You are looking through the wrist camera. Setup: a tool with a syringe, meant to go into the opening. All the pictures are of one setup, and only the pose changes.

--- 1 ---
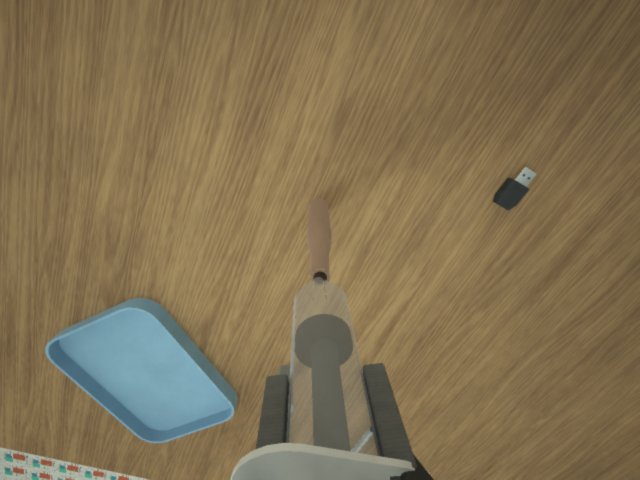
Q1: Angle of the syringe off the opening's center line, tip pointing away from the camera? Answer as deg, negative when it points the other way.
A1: 0
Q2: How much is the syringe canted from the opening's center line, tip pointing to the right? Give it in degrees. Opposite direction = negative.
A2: -2
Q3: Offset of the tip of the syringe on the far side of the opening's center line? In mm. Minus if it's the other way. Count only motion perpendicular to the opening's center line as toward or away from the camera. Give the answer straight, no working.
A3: 1
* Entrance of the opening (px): (320, 277)

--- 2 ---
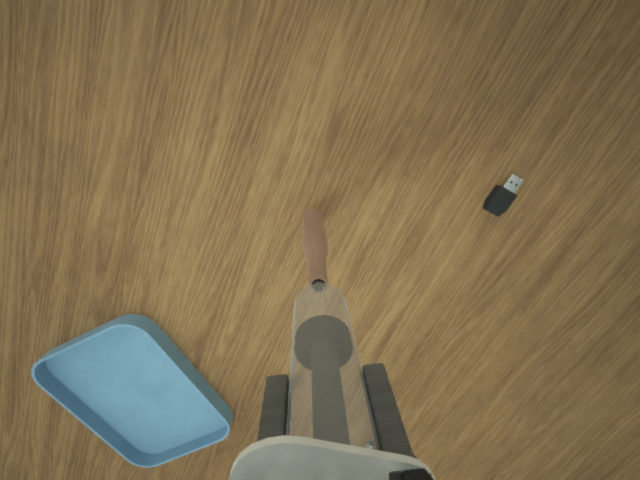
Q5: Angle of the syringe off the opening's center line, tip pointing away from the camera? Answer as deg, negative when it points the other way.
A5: 0
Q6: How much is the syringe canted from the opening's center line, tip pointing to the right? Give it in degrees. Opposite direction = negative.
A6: 0
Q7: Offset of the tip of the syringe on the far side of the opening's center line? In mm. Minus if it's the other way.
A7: 0
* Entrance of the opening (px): (318, 285)

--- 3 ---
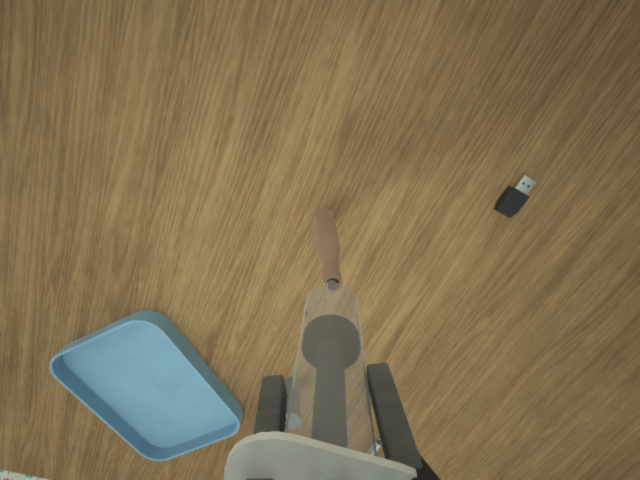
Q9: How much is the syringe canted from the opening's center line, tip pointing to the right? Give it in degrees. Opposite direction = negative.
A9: 4
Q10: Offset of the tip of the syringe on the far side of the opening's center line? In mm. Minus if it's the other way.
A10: -2
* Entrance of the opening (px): (332, 284)

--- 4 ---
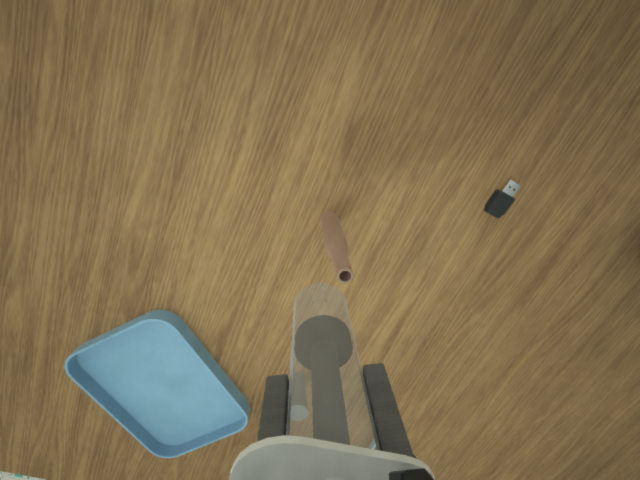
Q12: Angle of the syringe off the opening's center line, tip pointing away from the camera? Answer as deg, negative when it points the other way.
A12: -1
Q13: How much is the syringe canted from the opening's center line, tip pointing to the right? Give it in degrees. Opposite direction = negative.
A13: 1
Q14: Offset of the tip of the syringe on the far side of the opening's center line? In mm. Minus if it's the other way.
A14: -9
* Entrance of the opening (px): (345, 276)

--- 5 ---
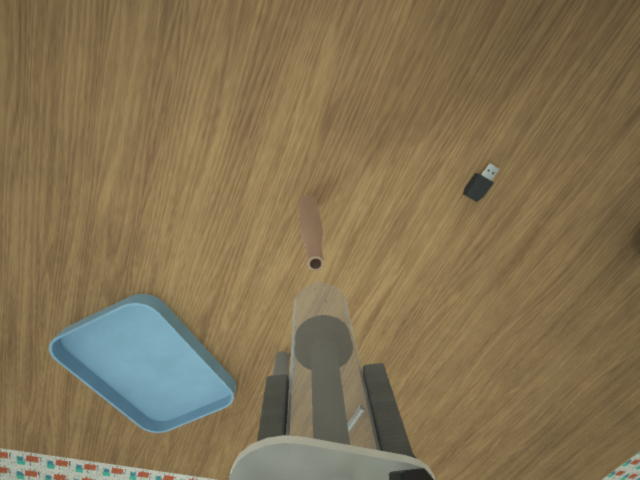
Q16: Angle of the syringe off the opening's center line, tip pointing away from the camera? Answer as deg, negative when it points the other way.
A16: 3
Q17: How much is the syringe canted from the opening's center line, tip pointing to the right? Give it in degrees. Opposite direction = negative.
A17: 1
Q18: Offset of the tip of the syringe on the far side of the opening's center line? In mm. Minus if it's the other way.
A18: -2
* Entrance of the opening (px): (315, 263)

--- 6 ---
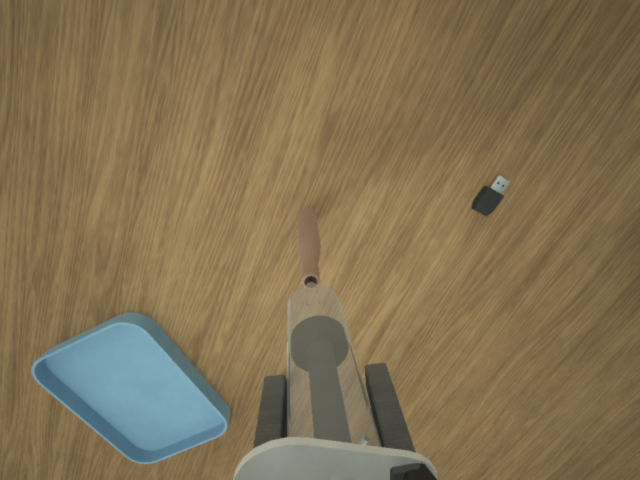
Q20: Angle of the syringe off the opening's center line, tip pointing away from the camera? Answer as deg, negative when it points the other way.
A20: 0
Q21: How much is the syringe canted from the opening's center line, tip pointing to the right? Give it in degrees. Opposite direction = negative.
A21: -3
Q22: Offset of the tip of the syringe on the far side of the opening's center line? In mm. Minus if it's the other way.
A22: -2
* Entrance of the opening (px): (310, 282)
